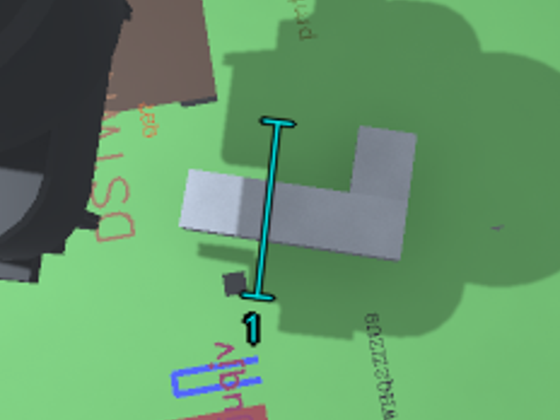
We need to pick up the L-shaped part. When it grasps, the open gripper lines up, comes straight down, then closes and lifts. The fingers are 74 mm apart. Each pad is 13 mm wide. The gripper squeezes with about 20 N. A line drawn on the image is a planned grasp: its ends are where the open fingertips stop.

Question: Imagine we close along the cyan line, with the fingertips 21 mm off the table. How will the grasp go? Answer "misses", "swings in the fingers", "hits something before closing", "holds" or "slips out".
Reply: misses
